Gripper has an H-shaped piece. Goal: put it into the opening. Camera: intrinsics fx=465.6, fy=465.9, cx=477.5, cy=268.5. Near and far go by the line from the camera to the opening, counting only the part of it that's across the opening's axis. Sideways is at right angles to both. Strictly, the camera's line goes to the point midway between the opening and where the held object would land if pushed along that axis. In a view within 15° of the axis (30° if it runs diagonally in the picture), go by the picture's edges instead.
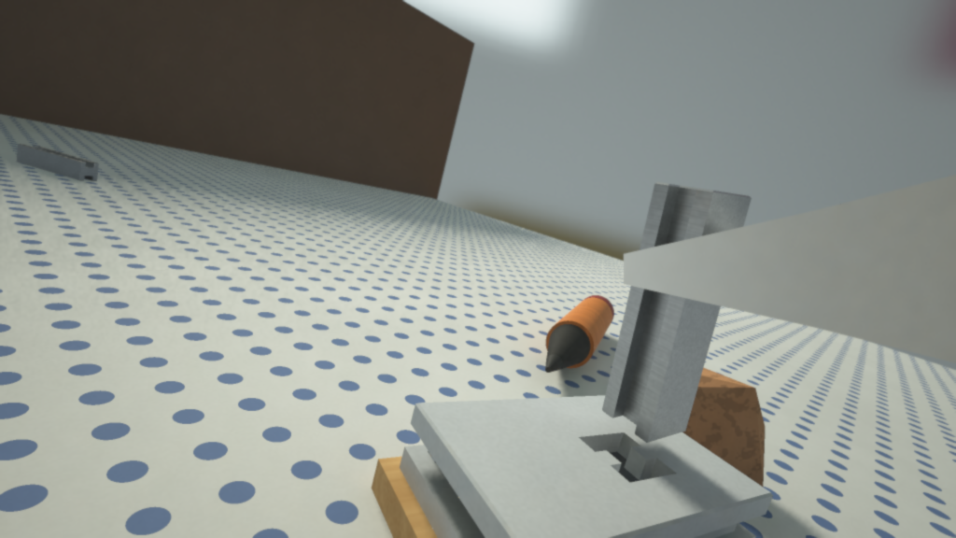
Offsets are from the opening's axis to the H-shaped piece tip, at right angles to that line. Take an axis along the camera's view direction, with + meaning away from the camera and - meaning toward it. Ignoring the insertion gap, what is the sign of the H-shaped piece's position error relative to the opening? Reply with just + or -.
+

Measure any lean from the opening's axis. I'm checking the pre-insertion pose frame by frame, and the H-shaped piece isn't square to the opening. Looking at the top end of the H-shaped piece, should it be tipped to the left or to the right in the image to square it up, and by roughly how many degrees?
To the right, about 4°

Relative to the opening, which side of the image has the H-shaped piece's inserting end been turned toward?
Right

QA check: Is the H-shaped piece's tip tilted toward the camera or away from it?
The tip is tilted 5° away from the camera.

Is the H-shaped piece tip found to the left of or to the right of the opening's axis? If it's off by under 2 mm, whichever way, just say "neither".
neither

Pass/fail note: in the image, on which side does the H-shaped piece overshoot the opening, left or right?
Right
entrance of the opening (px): [626, 454]
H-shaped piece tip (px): [642, 421]
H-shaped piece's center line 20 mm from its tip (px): [669, 317]
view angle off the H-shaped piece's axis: 63°
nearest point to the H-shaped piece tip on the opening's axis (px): [633, 435]
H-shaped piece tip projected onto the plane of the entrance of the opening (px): [635, 440]
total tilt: 7°
